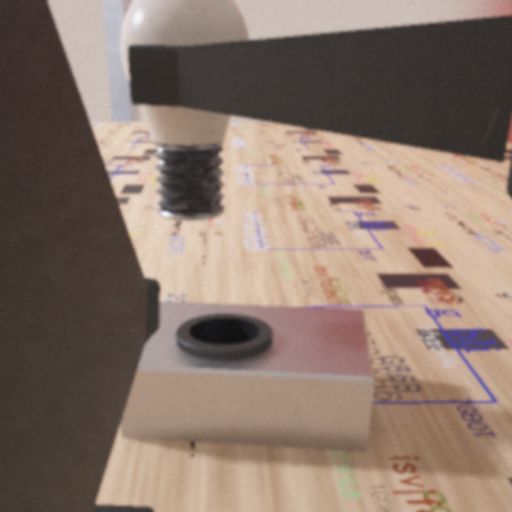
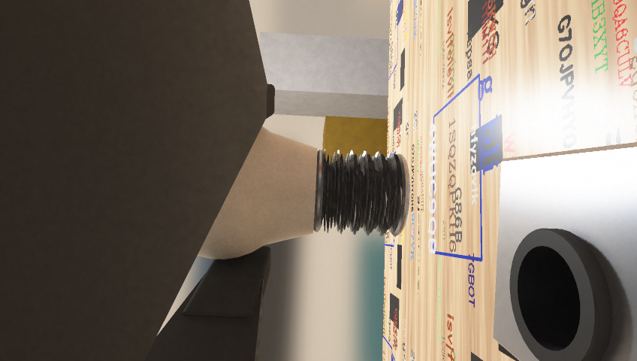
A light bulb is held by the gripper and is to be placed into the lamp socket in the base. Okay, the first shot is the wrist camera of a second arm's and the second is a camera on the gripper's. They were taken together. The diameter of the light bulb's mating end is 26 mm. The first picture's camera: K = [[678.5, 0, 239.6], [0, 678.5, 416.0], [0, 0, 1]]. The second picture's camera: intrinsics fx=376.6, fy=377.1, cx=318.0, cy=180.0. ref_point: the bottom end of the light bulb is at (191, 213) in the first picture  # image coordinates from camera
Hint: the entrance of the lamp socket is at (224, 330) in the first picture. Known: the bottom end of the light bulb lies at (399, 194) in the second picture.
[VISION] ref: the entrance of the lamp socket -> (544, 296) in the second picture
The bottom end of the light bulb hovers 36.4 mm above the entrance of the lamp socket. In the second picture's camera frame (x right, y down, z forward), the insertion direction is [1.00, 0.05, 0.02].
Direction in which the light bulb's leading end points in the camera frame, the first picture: [0.00, 0.87, 0.50]
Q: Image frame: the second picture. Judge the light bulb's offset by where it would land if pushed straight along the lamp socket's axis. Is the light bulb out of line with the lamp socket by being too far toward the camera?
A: No
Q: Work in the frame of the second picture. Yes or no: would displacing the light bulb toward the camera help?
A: Yes
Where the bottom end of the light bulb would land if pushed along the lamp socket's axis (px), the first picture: (193, 305)
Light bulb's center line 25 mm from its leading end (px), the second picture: (318, 190)
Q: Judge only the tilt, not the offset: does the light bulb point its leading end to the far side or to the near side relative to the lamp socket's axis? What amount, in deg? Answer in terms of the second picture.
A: 0°
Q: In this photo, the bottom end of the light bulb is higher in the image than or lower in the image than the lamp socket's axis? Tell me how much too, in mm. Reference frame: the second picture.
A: 26.7 mm higher
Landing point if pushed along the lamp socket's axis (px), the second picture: (517, 200)
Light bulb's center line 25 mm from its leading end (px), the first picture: (188, 142)
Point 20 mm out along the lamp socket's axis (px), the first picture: (224, 278)
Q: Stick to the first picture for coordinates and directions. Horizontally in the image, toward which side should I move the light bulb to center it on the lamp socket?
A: The right.
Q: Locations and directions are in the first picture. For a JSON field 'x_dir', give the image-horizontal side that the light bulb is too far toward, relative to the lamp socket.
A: left
